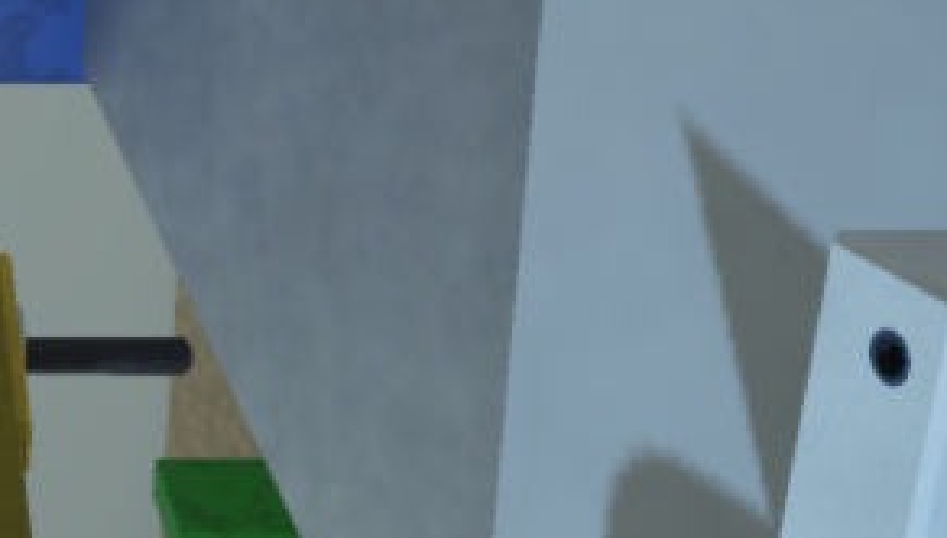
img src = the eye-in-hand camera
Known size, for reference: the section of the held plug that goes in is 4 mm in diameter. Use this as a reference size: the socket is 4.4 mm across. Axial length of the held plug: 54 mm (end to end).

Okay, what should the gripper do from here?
It's lined up and straight, so slide it straight in.
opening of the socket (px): (889, 357)
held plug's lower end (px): (189, 356)
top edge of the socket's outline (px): (886, 336)
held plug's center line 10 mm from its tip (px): (96, 355)
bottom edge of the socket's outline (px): (892, 378)
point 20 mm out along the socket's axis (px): (702, 357)
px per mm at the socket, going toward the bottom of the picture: 9.6
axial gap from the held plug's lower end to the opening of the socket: 74.5 mm
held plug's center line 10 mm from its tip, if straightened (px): (96, 356)
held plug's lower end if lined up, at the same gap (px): (190, 357)
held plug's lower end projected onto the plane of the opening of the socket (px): (888, 356)
